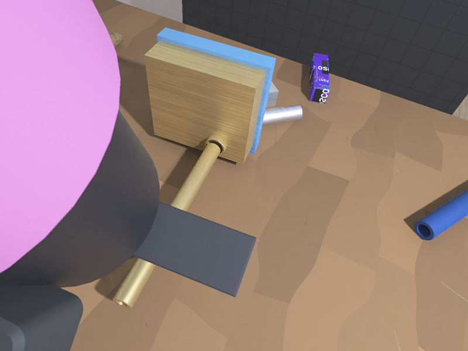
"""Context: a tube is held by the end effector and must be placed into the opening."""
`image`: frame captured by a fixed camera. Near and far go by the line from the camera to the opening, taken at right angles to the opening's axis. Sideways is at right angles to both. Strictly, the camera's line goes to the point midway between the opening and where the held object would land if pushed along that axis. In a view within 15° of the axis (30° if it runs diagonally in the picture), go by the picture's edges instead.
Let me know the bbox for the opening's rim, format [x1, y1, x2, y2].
[206, 140, 222, 153]
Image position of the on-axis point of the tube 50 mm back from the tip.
(186, 194)
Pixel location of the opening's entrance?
(214, 147)
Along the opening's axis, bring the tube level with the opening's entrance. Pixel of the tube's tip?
(214, 146)
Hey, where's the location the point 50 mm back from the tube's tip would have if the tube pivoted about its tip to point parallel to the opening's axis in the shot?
(186, 194)
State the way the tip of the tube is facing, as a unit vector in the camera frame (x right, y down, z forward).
[0.35, -0.70, 0.62]
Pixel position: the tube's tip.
(213, 148)
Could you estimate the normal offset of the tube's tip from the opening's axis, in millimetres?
1.0 mm
